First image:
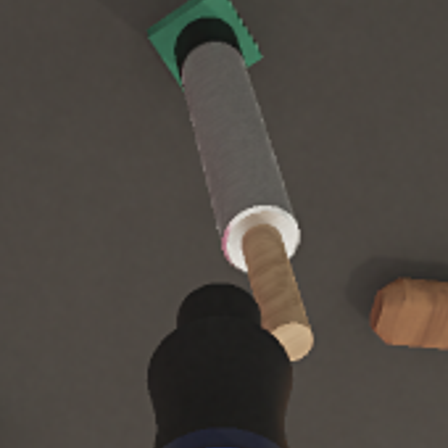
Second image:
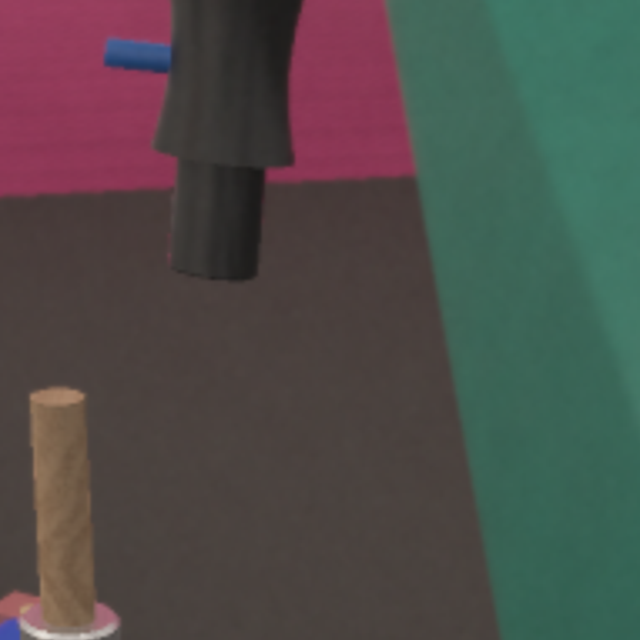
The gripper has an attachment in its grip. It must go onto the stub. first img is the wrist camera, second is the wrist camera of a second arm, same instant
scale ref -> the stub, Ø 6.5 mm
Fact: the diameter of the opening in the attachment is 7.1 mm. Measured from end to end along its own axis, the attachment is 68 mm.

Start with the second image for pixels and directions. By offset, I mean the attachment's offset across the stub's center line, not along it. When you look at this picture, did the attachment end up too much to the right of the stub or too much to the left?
right
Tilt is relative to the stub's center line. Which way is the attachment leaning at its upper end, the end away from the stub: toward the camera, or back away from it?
Back away from it
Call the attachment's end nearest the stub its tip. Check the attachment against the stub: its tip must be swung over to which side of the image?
Right
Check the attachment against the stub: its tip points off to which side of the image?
Left
